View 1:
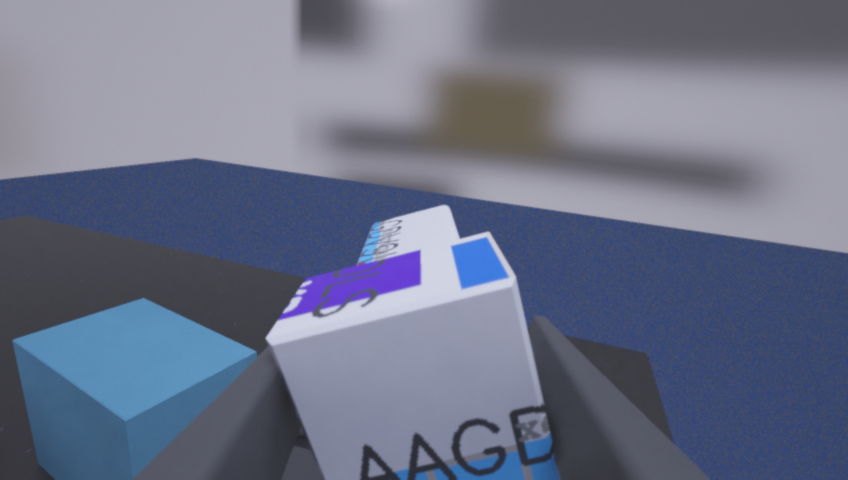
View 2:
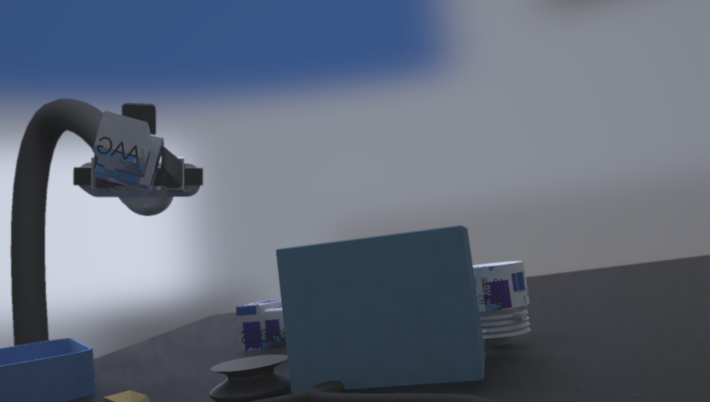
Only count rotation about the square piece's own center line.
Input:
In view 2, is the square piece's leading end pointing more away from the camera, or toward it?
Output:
toward
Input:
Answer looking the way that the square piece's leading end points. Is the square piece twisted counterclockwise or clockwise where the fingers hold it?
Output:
counterclockwise
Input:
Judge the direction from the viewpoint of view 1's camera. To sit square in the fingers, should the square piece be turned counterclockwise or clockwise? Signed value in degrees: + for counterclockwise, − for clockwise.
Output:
-15
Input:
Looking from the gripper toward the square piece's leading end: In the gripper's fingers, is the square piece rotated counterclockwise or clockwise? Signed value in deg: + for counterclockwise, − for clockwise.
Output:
15
